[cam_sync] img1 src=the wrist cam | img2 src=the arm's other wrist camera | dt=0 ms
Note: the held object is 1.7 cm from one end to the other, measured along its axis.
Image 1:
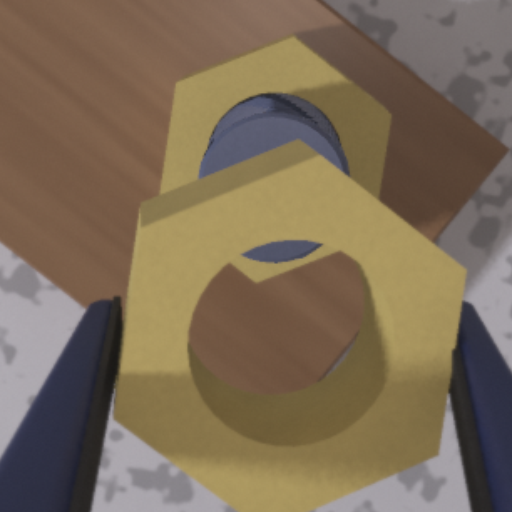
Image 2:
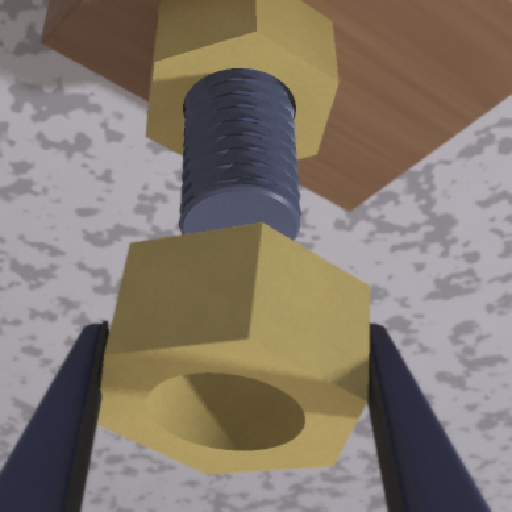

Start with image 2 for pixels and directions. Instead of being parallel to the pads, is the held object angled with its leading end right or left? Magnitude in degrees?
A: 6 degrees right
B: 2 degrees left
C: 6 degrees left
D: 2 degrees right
A
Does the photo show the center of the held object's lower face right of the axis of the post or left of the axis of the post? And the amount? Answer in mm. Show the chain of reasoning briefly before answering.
Leading end at (240, 300), post at (240, 228)
Gap along the axis ≈ 20.5 mm
Pushed straight on, it lands at (239, 188)
Its miss has a component of 0.4 px left
Scale that way ≈ 6.41 px/mm
Offset = 0.4 / 6.41 = 0.1 mm
=> Left, 0.1 mm
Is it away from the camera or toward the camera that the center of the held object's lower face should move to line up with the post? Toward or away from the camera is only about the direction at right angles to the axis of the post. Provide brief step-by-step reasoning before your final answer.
Leading end at (240, 300), post at (240, 228)
Gap along the axis ≈ 20.5 mm
Pushed straight on, it lands at (239, 188)
Its miss has a component of 39.9 px toward the camera
Scale that way ≈ 4.13 px/mm
Offset = 39.9 / 4.13 = 9.7 mm
=> Away
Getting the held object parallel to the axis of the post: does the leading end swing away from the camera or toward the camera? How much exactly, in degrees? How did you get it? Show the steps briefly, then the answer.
Leading end at (240, 300)
10 mm back along its center line: (231, 365)
If it were straight, that would be at (240, 364)
The difference has a component of 0.8 px away from the camera
At about 4.05 px/mm, that's 0.8 / 4.05 = 0.2 mm
Its tail end leans asin(0.2 / 10) = 1° that way, so its leading end points toward the camera
=> Away, 1 degree
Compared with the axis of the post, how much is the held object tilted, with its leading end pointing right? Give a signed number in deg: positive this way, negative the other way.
6
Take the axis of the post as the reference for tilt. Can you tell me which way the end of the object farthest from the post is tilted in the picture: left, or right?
Left
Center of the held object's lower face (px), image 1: (273, 304)
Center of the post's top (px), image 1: (273, 188)
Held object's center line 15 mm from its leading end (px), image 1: (289, 338)
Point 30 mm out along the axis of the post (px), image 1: (271, 233)
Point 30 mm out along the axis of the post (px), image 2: (241, 398)
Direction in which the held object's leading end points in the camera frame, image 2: [0.11, -0.73, 0.68]
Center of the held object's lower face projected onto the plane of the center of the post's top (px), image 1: (274, 264)
